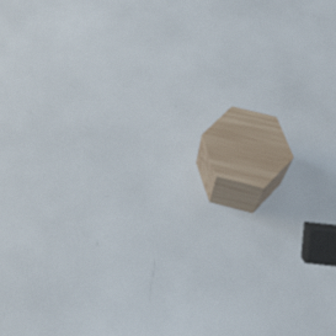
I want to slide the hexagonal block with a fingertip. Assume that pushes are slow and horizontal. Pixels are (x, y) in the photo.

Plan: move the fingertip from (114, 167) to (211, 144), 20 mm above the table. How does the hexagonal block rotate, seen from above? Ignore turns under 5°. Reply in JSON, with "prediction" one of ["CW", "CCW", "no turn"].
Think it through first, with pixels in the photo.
In the photo, it goes mostly right.
The center of mass is at (242, 160).
The push's line passes above the center of mass.
Pushing right, above the center of mass, turns it clockwise.
Answer: {"prediction": "CW"}
